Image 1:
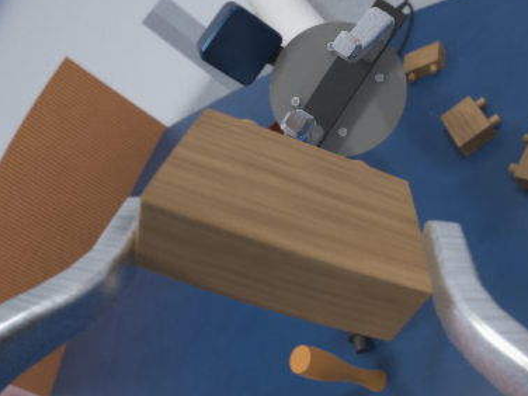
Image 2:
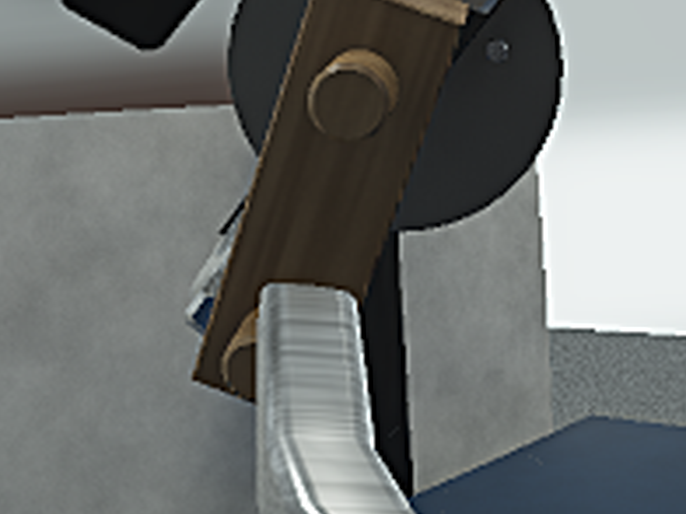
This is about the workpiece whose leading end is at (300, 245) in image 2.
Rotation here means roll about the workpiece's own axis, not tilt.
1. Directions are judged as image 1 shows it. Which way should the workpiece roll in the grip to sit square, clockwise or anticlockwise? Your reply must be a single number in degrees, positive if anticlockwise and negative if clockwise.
18

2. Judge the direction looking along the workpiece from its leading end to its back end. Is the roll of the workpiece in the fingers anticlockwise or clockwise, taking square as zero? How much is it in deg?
18° anticlockwise
